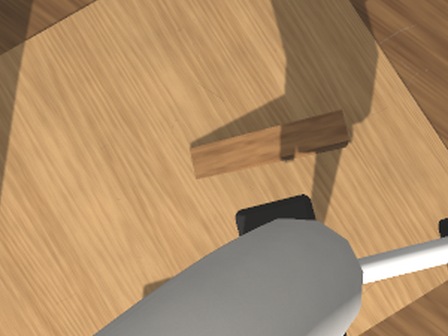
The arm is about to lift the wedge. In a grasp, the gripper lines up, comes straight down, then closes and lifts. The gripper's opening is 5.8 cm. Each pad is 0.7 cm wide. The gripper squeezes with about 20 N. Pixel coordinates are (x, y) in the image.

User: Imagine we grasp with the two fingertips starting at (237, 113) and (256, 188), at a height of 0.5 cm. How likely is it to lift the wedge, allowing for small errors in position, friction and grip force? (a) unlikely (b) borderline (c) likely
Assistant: c
